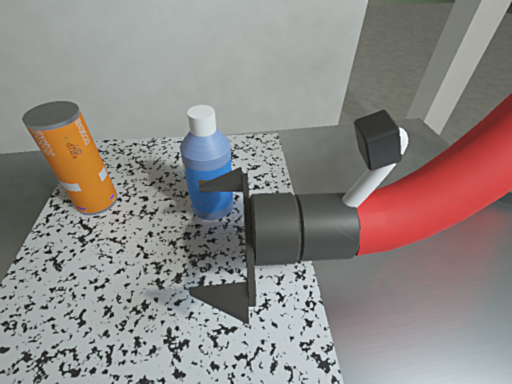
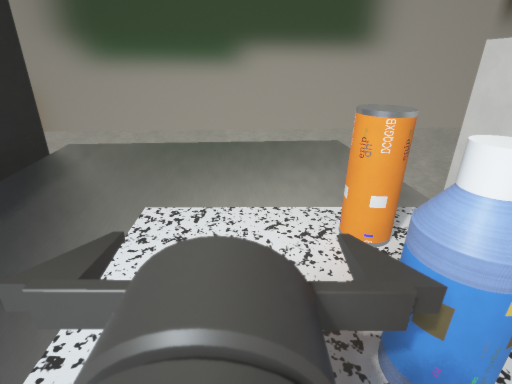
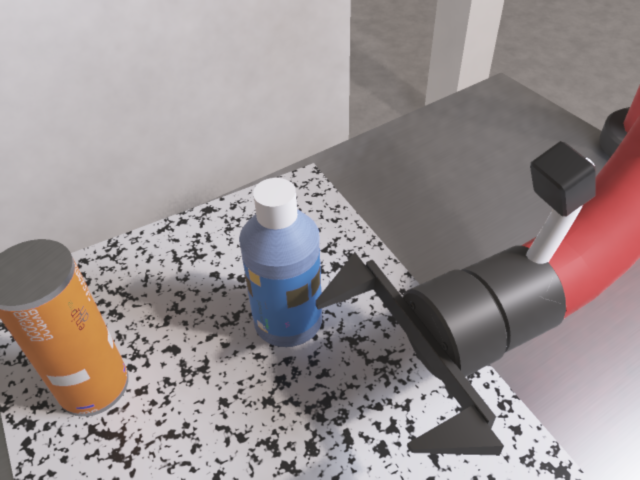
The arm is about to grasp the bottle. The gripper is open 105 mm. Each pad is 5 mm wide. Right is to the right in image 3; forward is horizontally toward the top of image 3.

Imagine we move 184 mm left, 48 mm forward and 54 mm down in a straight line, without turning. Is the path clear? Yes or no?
No
